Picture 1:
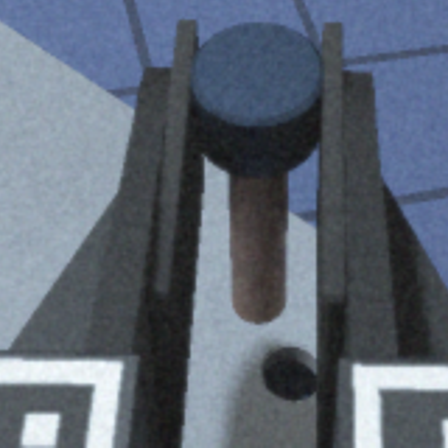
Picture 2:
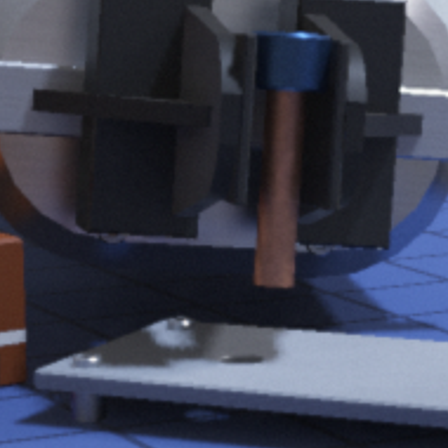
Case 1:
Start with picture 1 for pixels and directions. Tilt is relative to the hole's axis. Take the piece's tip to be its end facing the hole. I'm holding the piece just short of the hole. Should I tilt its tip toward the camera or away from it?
Toward the camera.
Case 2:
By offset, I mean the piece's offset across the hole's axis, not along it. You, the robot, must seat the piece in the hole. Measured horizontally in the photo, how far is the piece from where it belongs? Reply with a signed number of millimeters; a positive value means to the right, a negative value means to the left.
-5 mm
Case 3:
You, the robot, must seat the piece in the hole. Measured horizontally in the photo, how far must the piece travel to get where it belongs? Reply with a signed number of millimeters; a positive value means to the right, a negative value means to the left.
+5 mm
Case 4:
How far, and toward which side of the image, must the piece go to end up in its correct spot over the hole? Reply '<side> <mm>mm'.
right 5mm
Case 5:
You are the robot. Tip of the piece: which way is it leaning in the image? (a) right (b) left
a
